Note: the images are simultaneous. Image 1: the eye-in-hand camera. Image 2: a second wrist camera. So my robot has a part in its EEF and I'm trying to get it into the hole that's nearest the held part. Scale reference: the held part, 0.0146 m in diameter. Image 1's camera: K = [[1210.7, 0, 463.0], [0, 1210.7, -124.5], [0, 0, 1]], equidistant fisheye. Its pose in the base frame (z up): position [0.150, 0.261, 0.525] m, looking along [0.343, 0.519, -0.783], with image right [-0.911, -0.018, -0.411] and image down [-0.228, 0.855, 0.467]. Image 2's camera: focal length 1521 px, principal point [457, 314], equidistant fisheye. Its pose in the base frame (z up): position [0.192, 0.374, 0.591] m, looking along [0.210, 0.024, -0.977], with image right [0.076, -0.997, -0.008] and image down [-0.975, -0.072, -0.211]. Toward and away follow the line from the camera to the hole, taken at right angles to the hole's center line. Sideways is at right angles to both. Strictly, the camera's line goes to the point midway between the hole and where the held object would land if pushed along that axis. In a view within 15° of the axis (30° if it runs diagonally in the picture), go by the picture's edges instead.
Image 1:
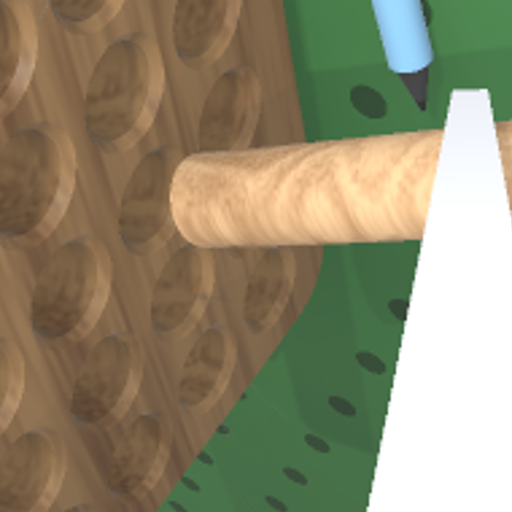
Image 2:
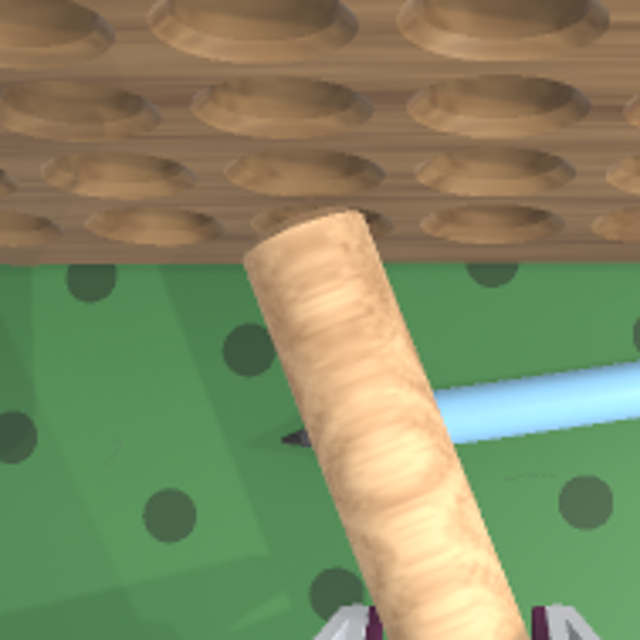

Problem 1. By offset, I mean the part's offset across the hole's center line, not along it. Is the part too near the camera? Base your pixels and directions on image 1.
No
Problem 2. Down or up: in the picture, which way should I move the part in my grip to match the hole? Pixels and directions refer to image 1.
down
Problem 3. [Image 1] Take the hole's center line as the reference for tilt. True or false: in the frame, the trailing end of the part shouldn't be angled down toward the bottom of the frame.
False
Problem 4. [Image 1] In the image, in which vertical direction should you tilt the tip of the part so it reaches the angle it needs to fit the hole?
Up
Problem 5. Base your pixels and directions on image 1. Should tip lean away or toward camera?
toward
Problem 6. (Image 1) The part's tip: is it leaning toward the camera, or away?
away
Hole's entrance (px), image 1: [156, 200]
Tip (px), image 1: [197, 200]
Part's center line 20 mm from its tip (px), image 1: [299, 194]
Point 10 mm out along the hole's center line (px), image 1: [209, 220]
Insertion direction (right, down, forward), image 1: [-0.91, -0.16, 0.38]
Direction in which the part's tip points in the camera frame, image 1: [-0.86, 0.20, 0.47]
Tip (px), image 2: [298, 227]
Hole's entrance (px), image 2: [304, 174]
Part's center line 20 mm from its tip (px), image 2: [361, 391]
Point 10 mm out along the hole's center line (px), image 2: [302, 260]
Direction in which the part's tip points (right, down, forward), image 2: [-0.37, -0.92, 0.13]
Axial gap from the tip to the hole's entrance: 5.3 mm
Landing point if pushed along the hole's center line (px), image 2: [300, 183]
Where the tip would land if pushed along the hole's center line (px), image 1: [169, 190]
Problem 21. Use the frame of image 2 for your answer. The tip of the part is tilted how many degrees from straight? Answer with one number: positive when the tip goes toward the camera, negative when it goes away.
+2°
